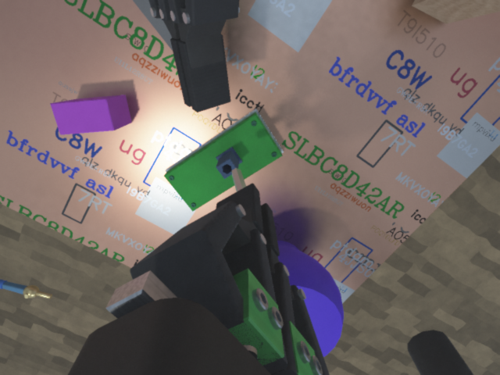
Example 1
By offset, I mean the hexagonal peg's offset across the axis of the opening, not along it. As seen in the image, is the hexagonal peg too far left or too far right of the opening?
Too far right

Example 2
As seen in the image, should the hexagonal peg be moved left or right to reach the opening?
Left

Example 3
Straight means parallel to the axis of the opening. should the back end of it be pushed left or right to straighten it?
left

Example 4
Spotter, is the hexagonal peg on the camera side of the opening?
Yes
